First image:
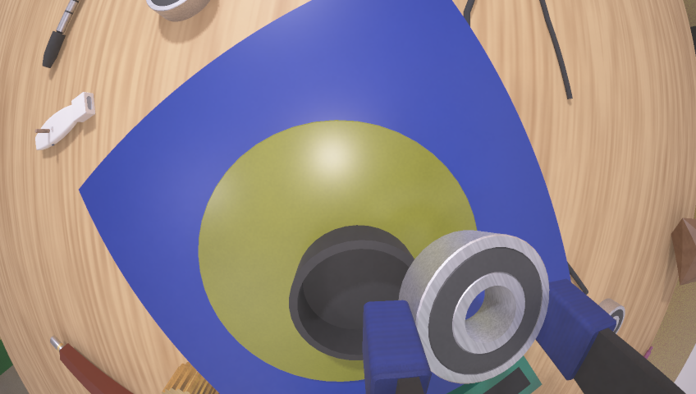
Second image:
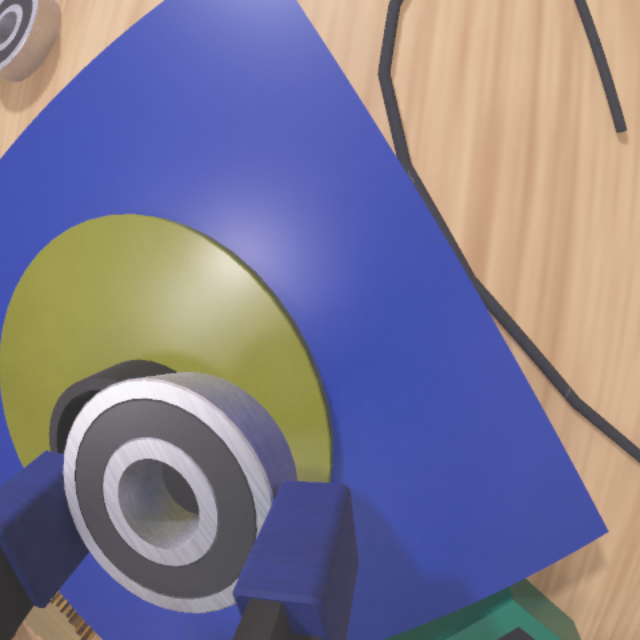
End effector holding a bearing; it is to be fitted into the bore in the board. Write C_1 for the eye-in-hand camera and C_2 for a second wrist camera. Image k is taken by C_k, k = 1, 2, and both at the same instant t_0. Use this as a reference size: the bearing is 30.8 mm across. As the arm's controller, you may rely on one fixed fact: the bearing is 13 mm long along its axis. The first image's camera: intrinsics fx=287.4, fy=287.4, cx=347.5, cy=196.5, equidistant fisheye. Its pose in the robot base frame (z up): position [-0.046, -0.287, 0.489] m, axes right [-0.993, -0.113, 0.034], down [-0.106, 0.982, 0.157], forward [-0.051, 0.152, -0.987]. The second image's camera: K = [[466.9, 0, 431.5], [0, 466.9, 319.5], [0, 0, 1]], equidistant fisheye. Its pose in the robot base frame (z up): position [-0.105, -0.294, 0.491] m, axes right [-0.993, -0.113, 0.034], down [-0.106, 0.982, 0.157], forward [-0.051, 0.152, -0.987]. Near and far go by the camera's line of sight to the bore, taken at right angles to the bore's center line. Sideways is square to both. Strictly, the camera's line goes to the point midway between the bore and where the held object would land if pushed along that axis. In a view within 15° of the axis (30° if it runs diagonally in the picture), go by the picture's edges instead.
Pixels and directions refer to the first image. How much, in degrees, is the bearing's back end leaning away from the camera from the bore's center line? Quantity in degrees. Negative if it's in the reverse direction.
-9
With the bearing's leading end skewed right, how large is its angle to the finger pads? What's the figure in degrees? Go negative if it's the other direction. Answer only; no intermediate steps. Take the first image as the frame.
-4
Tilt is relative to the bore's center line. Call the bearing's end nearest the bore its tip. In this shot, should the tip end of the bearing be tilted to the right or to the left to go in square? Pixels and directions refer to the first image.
It should be tilted to the right.
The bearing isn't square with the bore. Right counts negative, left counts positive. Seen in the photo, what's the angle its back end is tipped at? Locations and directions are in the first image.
-7°
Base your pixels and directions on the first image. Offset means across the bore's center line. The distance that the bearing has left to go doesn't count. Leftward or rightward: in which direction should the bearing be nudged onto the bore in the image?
Leftward
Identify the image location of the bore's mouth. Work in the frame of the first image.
(360, 307)
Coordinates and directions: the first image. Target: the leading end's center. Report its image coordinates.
(463, 297)
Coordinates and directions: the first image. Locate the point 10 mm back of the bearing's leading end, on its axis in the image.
(485, 310)
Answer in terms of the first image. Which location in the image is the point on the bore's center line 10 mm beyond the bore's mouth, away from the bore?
(363, 330)
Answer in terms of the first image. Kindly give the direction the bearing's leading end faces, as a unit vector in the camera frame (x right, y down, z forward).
[-0.07, 0.04, 1.00]
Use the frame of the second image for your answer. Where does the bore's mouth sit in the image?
(118, 472)
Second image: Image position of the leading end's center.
(196, 477)
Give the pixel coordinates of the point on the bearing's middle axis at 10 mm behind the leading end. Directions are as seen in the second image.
(166, 498)
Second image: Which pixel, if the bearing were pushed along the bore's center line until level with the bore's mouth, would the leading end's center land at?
(220, 451)
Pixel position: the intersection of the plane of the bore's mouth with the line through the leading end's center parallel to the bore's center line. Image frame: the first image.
(449, 280)
